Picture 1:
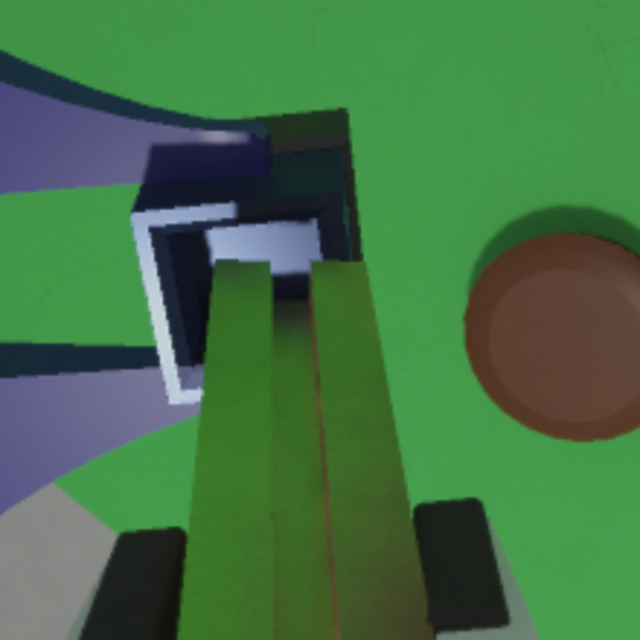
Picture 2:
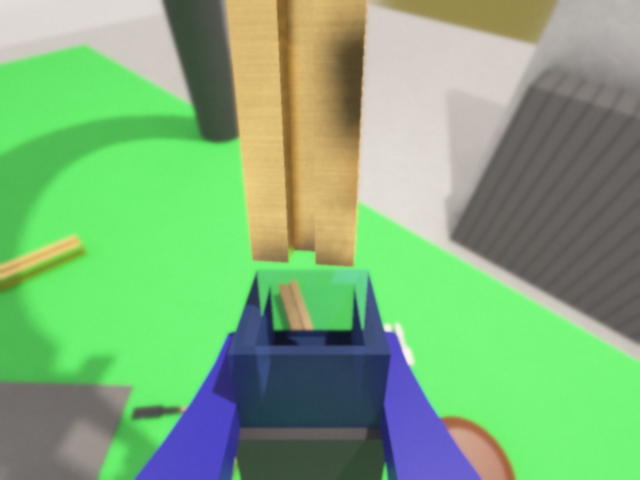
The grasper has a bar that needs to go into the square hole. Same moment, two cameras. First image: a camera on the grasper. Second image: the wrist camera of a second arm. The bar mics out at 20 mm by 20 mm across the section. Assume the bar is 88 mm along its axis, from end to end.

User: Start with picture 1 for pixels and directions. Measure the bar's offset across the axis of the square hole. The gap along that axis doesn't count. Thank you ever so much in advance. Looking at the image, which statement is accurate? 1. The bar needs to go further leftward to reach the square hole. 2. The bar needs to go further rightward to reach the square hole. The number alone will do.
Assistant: 1

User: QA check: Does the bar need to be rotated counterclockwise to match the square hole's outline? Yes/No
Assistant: Yes

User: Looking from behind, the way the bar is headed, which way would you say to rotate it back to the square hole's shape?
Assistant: Counterclockwise.

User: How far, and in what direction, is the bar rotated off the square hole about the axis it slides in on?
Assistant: 8 degrees clockwise

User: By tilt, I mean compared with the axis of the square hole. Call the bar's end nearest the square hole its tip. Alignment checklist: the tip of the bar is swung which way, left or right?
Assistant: left

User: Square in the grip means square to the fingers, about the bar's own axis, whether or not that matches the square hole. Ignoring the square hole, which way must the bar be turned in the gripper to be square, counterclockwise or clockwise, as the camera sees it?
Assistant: It must be turned counterclockwise in the gripper.

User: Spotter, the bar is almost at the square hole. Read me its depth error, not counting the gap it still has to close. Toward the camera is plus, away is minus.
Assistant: +2 mm

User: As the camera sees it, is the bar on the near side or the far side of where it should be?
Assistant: the near side

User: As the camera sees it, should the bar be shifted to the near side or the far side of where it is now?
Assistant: the far side
